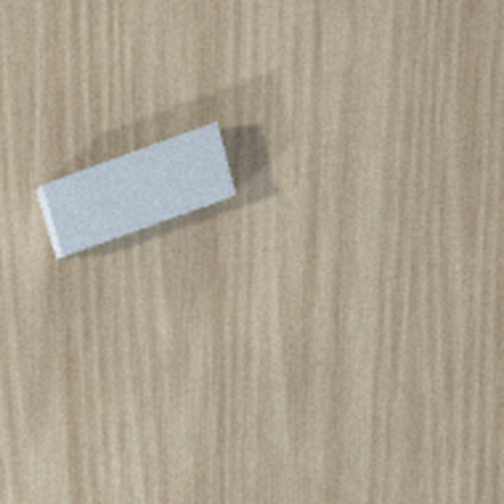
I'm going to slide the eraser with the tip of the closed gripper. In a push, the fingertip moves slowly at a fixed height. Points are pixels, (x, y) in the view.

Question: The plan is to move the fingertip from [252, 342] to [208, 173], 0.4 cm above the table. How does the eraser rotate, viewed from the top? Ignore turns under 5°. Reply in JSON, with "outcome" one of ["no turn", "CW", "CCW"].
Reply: {"outcome": "CCW"}
